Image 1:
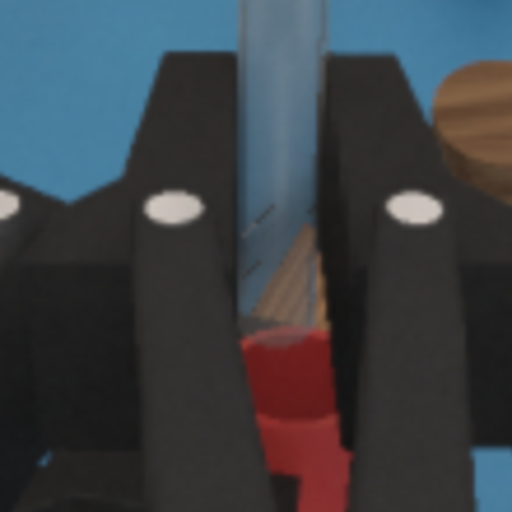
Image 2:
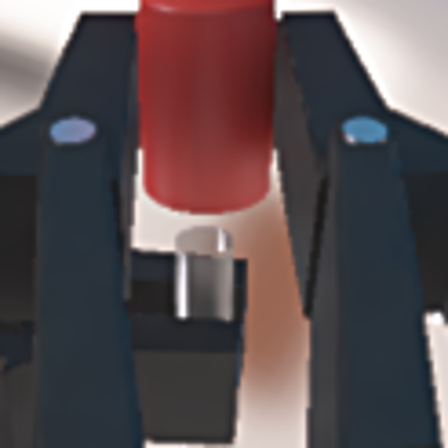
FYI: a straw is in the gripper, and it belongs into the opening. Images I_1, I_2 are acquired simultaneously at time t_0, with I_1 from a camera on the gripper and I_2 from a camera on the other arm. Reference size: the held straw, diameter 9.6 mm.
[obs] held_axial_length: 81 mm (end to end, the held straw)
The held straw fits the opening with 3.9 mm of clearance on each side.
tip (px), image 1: [275, 321]
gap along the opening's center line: 9.2 mm
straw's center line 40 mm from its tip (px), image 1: [283, 22]
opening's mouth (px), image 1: [296, 375]
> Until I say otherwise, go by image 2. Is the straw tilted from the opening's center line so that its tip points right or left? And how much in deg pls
0°
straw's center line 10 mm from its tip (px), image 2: [204, 290]
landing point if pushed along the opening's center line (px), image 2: [203, 190]
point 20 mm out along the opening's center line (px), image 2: [206, 284]
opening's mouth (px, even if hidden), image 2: [206, 182]
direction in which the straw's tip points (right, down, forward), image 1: [0.00, 0.88, 0.48]
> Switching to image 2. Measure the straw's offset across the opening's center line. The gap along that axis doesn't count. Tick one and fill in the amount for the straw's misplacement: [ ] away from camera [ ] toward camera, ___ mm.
Toward camera, 2.8 mm
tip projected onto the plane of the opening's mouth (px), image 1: [273, 377]
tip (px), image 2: [203, 240]
